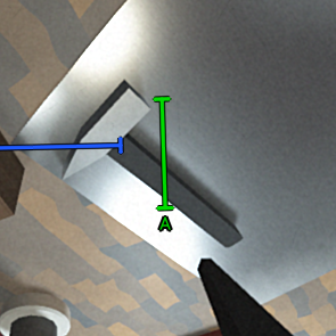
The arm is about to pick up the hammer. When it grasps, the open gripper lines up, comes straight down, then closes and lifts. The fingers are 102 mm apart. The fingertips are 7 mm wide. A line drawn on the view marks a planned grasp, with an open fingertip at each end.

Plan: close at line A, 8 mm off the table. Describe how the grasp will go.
It swings in the fingers, since they grip too far from its center of mass.
